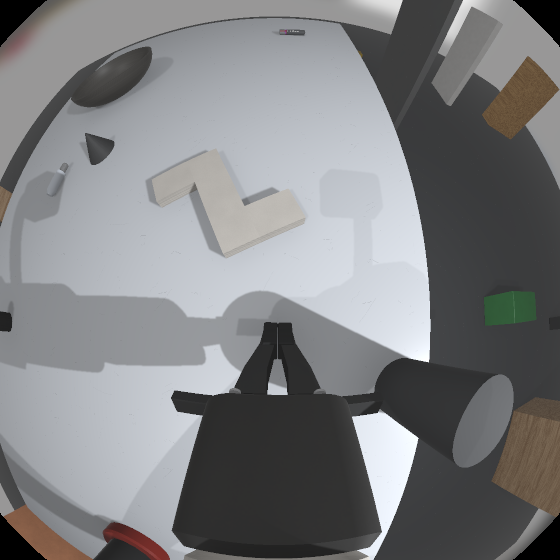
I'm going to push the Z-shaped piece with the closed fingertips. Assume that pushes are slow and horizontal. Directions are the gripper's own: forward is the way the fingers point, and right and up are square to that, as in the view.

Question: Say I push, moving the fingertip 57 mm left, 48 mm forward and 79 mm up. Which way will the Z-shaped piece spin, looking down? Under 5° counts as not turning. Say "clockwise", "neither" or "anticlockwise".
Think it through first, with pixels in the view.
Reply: The push goes from (277, 330) to (207, 209).
In the view, it goes mostly up.
The center of mass is at (219, 196).
The push's line passes left of the center of mass.
Pushing up, left of the center of mass, turns it clockwise.
Answer: clockwise

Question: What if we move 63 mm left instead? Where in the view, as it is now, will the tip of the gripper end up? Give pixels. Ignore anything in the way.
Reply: (190, 326)

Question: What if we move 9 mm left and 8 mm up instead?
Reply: (263, 320)

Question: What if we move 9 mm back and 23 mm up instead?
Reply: (278, 306)
